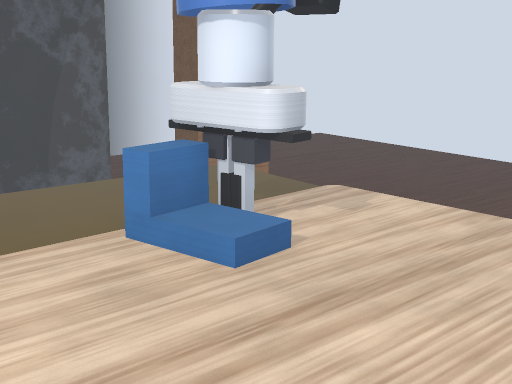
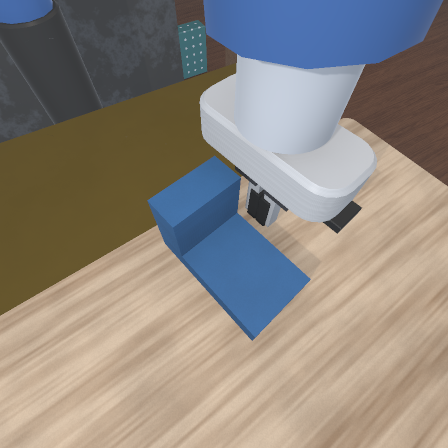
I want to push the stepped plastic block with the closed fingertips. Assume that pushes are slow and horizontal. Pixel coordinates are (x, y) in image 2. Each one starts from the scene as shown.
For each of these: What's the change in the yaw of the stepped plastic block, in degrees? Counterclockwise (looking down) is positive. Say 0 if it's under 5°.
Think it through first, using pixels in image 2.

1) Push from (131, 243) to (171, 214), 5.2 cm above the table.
Center of mass: (219, 241)
Looking along the push, its line passes 2.1 cm left of the center of mass.
Pushing on the left turns it clockwise.
Answer: -8

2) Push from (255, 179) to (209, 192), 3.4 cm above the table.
Center of mass: (219, 241)
Looking along the push, its line passes 3.3 cm right of the center of mass.
Pushing on the right turns it counterclockwise.
Answer: 16

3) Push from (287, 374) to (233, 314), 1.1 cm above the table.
Center of mass: (219, 241)
Looking along the push, its line passes 2.6 cm left of the center of mass.
Pushing on the left turns it clockwise.
Answer: -10

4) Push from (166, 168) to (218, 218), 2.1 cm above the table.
Center of mass: (219, 241)
Looking along the push, its line passes 1.1 cm left of the center of mass.
Pushing on the left turns it clockwise.
Answer: -8
